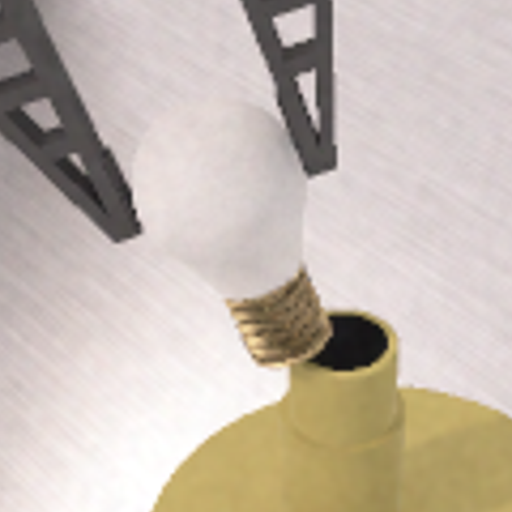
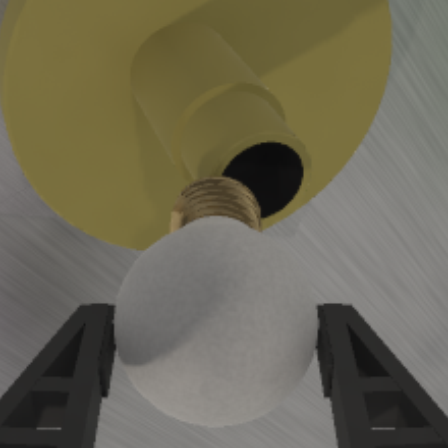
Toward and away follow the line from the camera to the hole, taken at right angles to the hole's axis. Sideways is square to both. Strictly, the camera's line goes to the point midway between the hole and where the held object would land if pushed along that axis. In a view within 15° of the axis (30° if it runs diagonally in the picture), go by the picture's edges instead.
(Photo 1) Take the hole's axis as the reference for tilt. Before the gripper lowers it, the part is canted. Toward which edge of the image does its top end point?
Left
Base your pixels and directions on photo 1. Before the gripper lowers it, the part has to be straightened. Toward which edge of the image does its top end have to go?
Right
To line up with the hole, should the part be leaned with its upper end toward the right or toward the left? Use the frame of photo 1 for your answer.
Its upper end should be leaned toward the right.
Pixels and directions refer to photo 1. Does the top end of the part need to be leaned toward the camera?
Yes
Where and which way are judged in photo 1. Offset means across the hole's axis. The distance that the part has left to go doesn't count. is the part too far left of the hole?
yes
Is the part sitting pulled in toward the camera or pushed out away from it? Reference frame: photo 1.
Pulled in toward the camera, 4 mm.
